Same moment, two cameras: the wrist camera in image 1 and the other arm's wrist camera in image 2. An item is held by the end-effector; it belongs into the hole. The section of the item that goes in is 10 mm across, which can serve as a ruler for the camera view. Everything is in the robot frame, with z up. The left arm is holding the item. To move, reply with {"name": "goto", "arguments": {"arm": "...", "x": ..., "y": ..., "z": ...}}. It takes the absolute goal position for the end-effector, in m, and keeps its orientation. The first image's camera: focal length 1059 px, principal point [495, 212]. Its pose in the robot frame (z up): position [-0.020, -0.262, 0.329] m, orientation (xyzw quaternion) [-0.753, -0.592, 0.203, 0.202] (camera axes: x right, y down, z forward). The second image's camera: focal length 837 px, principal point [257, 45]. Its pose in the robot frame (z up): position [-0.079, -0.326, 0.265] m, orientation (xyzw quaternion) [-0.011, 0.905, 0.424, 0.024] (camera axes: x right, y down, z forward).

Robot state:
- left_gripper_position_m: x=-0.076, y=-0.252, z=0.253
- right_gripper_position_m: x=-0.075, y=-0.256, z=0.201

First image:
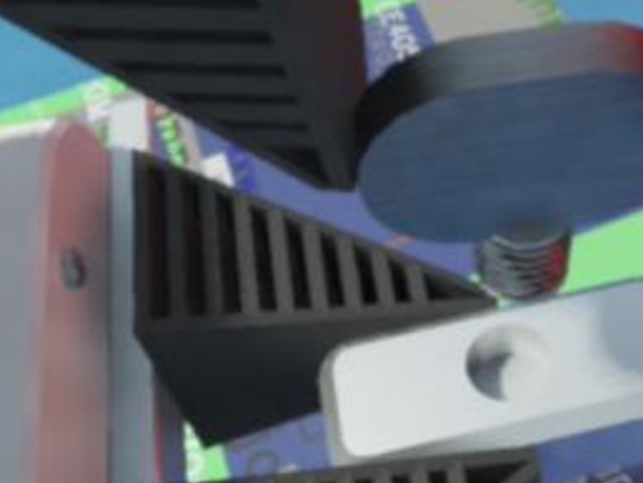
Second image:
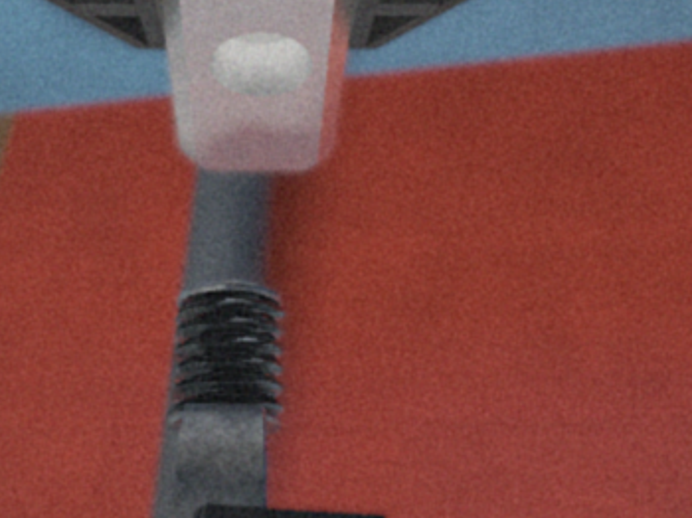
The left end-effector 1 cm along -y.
{"name": "goto", "arguments": {"arm": "left", "x": -0.076, "y": -0.262, "z": 0.253}}

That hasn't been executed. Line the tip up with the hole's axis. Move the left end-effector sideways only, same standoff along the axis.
{"name": "goto", "arguments": {"arm": "left", "x": -0.079, "y": -0.255, "z": 0.253}}
